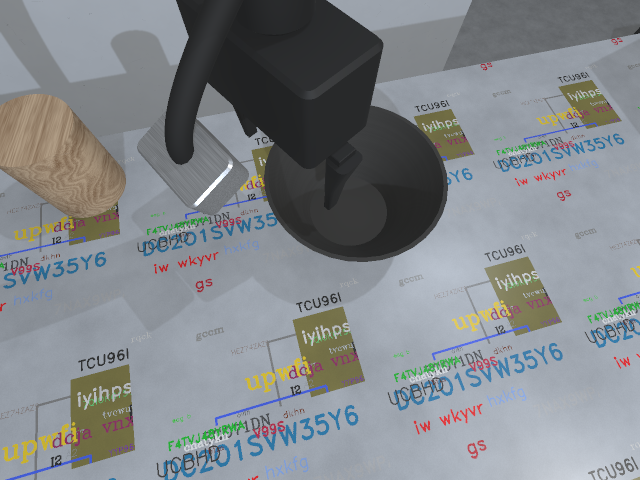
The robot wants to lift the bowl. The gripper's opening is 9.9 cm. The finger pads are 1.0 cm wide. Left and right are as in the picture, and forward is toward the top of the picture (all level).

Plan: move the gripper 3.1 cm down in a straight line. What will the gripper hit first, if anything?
Nothing
